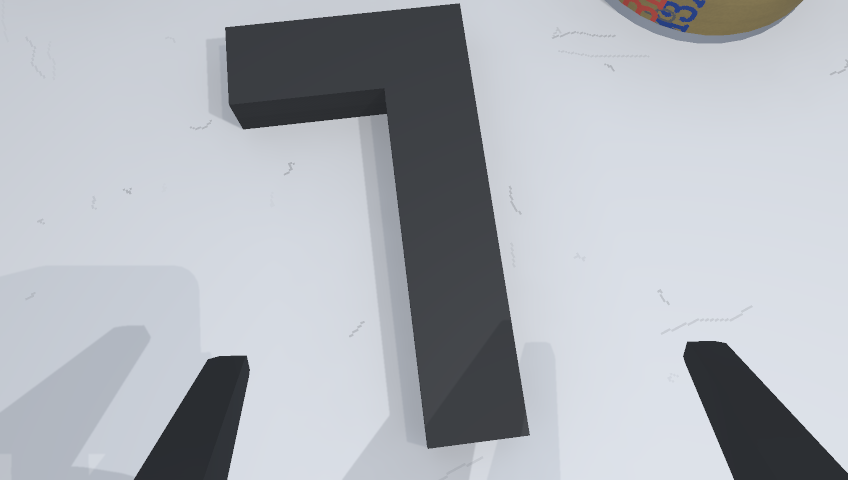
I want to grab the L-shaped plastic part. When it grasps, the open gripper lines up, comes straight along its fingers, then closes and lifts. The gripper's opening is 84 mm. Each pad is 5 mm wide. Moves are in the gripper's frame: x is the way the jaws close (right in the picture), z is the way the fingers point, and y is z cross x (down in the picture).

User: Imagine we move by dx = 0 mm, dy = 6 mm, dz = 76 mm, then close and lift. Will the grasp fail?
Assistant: No

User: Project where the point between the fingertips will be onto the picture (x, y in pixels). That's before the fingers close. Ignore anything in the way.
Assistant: (444, 187)
